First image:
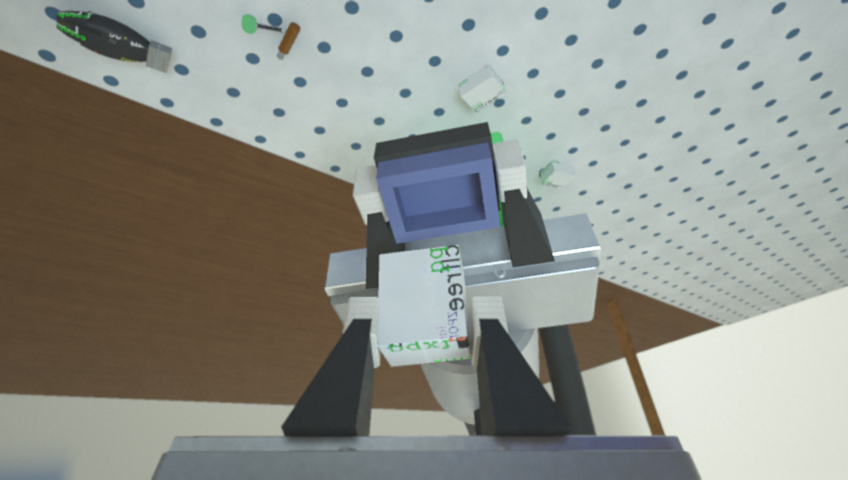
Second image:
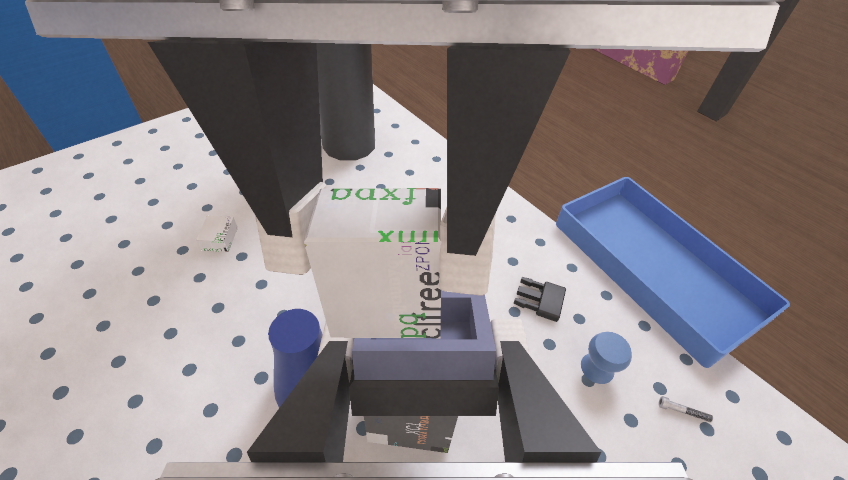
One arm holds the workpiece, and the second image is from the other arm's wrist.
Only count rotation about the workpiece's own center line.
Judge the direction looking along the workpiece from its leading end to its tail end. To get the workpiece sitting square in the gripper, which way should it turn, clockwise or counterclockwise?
counterclockwise
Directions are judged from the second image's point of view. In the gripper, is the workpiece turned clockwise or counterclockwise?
counterclockwise
